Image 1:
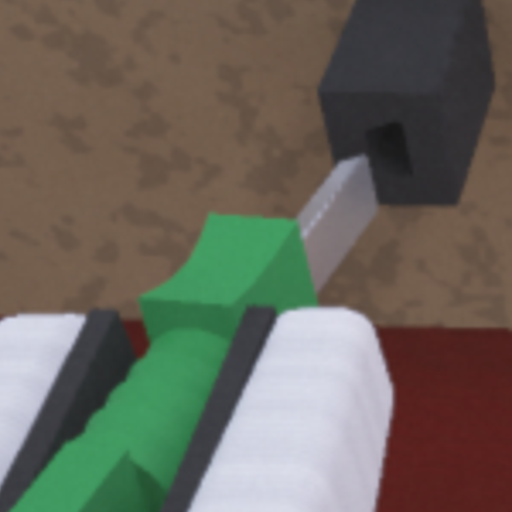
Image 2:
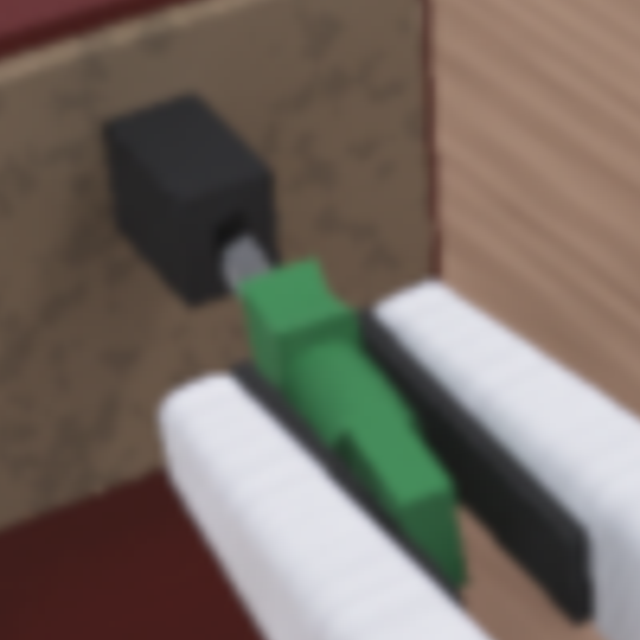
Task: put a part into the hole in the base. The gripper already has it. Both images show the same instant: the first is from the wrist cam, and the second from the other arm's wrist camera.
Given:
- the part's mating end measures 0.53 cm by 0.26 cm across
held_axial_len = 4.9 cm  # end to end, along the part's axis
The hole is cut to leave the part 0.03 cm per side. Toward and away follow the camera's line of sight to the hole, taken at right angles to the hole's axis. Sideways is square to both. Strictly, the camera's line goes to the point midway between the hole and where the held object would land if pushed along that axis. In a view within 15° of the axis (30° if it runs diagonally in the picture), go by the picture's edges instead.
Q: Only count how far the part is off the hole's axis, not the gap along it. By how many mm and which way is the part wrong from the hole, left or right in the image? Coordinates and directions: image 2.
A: 0.9 mm left
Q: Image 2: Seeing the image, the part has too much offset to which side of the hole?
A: The left
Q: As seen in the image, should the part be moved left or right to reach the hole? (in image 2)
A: Right
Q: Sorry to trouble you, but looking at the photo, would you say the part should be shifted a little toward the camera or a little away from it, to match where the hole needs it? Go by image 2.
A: away
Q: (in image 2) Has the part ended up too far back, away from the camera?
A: No
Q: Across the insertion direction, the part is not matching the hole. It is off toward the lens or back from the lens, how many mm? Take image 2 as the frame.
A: Toward the lens, 0.9 mm.
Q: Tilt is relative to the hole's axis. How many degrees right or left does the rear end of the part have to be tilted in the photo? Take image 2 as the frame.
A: 4.4° right.
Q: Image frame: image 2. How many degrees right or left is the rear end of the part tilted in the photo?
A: 4.4° left.
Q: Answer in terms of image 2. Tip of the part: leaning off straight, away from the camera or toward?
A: Away
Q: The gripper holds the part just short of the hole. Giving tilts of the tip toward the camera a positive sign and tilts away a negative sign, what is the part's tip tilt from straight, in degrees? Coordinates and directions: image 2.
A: -10.5°
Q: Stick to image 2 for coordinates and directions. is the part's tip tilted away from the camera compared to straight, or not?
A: yes
